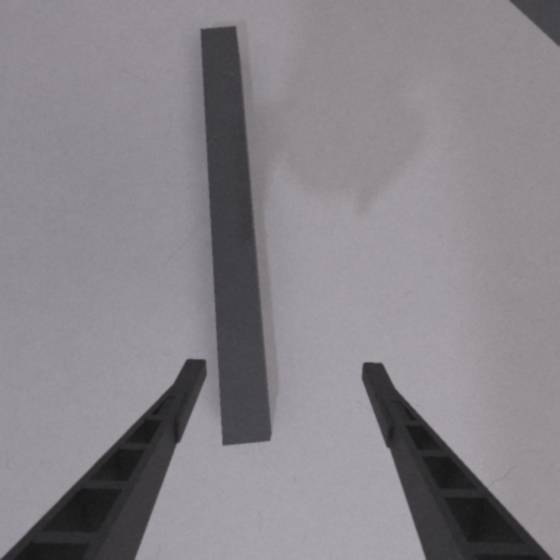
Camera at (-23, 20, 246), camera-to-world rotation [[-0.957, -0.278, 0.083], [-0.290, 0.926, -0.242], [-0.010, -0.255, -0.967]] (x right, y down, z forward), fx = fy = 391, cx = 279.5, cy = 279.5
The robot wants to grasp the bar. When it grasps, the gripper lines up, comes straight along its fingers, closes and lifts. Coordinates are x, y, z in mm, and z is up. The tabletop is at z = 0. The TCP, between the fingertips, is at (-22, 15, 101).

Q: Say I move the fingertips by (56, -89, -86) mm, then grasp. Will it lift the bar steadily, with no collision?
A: Yes.

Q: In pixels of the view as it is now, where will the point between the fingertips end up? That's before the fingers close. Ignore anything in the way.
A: (240, 212)

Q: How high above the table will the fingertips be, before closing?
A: 15 mm

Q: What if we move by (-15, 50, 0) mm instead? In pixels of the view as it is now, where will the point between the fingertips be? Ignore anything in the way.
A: (285, 531)

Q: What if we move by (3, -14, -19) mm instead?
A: (287, 335)

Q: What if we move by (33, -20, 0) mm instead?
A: (215, 292)

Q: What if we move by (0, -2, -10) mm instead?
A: (285, 364)

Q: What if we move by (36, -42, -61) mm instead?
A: (241, 278)

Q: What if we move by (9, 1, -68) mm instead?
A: (266, 370)

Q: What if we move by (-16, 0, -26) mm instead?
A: (320, 382)

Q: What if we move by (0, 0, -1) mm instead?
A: (284, 369)
